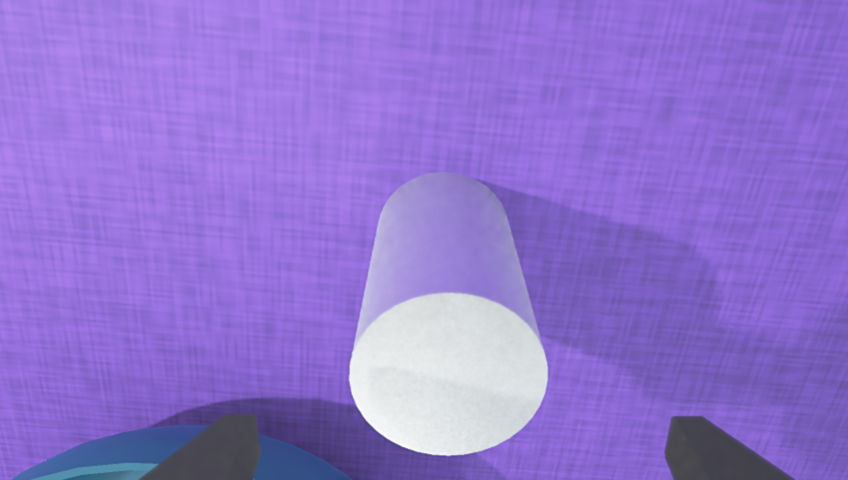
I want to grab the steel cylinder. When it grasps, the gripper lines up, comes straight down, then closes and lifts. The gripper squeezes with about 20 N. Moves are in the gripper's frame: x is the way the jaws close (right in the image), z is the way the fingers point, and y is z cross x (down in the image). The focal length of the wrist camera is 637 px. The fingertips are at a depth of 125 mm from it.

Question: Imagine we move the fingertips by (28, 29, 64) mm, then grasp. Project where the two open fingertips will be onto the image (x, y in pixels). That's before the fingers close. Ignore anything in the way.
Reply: (412, 361) and (675, 362)

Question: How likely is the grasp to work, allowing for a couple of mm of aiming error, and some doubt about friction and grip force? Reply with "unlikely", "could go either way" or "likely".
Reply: unlikely
